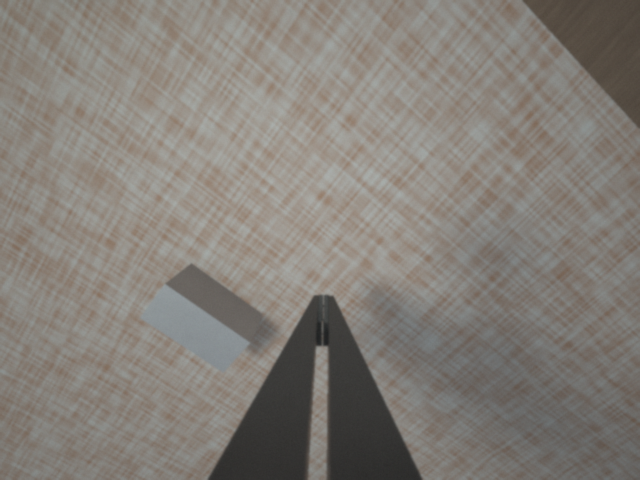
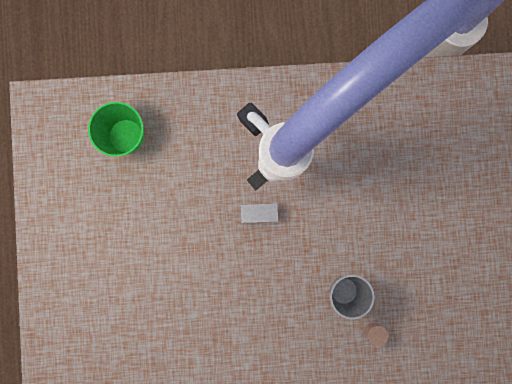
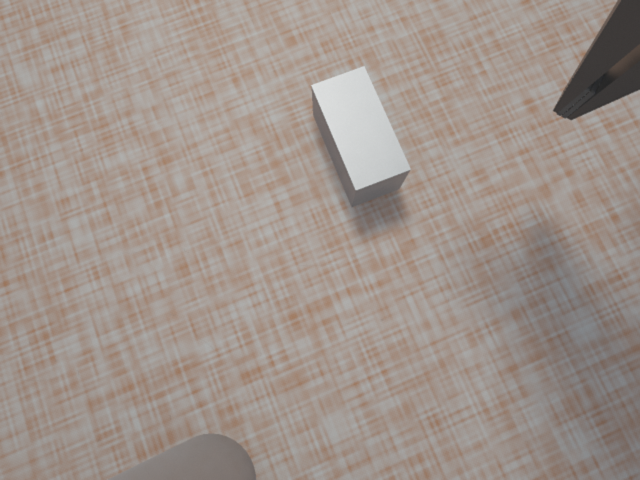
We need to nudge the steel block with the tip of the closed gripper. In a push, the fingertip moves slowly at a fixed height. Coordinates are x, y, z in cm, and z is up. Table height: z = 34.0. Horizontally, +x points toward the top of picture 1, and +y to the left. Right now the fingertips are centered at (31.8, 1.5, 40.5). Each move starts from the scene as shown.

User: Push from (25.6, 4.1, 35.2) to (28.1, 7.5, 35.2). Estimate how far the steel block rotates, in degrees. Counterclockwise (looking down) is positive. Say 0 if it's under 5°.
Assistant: 18

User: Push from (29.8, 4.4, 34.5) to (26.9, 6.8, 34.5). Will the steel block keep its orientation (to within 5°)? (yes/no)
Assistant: no

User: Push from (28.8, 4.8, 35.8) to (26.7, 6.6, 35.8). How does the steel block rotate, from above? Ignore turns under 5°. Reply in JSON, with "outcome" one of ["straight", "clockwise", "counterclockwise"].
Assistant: {"outcome": "clockwise"}

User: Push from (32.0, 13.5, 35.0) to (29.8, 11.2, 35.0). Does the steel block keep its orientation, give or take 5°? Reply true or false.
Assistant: true

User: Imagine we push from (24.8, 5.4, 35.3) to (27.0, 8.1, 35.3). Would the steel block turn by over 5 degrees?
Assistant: No

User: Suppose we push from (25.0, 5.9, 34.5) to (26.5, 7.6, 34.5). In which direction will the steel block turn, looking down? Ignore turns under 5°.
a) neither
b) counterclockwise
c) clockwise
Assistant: a

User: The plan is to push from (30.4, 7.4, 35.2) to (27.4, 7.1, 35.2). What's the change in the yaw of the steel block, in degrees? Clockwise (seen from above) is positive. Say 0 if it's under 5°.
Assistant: 23

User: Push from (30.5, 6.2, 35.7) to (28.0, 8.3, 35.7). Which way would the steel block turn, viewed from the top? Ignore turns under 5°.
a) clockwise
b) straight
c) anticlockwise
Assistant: a

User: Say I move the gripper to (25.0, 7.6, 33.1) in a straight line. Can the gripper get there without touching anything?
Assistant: No

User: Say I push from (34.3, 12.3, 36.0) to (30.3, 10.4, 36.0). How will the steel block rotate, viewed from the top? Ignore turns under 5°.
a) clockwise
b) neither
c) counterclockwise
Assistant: b

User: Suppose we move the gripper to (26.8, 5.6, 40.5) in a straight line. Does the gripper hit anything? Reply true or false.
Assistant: false
